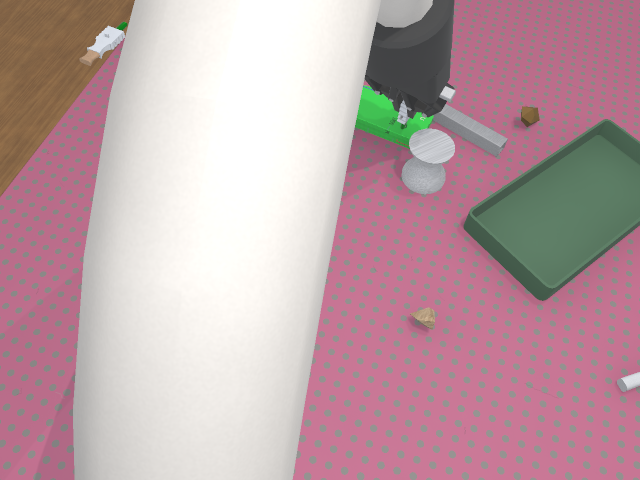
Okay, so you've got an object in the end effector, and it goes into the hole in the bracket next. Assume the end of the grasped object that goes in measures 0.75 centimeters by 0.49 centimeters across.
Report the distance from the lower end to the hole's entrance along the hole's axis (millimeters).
0

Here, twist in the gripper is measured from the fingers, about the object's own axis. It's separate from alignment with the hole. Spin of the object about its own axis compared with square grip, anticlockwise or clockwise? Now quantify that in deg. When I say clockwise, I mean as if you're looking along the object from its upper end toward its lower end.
Can't tell exactly from this view: probably between 27 degrees clockwise and 15 degrees anticlockwise. A closer look or another angle would help.

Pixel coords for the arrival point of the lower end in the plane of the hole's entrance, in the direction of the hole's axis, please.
[402, 127]

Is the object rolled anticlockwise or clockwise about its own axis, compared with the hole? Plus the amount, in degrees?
Unclear from this view: somewhere between 14 degrees clockwise and 28 degrees anticlockwise. A closer look or another angle would help.

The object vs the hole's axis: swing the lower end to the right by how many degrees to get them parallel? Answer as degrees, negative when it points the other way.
1

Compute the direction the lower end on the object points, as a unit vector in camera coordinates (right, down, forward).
[-0.05, 0.51, 0.86]

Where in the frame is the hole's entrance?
[404, 125]

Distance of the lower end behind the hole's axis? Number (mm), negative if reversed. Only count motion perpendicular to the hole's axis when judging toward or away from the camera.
-3

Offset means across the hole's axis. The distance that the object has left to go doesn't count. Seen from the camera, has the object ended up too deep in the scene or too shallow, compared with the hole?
Too shallow

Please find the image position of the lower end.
[402, 127]

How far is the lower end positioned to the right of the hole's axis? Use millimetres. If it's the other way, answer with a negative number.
-1

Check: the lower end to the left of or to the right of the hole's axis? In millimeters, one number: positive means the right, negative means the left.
-1

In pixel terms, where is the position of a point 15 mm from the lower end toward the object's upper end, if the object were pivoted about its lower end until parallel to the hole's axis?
[405, 116]

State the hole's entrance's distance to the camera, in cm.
61.7 cm
